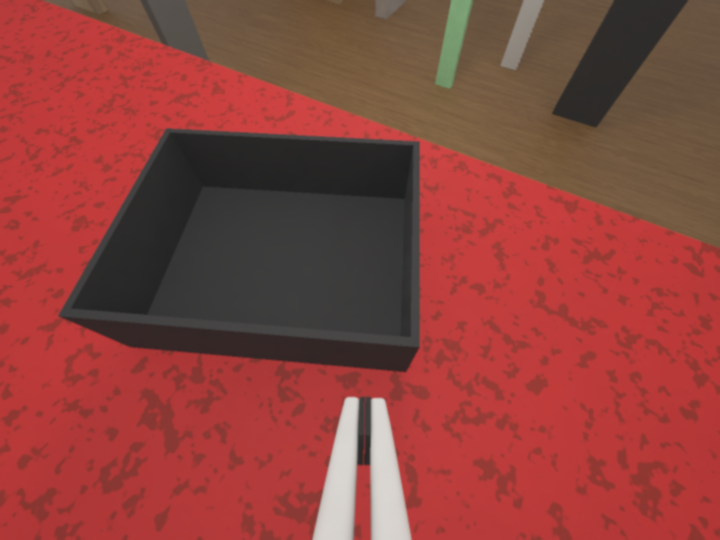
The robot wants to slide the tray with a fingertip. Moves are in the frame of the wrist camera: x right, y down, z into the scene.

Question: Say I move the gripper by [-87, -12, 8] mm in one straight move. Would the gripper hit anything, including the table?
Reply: No.

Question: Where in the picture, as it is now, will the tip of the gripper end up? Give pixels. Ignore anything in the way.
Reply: [160, 375]

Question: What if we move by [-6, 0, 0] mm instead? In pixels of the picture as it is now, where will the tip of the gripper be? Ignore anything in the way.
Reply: [350, 410]

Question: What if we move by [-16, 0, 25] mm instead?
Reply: [330, 387]

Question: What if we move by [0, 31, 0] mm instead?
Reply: [365, 486]
